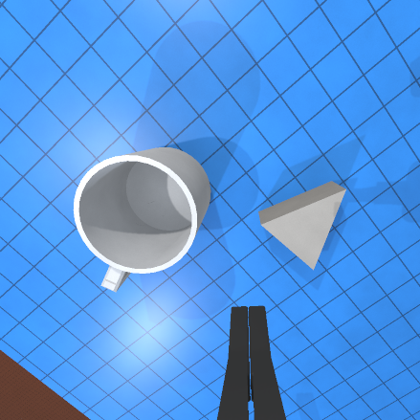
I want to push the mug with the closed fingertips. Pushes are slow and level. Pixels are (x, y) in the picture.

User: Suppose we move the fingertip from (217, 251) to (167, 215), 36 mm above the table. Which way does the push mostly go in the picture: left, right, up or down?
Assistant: left

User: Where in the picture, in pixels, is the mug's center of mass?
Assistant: (153, 207)

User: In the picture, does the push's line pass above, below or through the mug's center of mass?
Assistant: Through it

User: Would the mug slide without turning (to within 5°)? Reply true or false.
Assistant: true
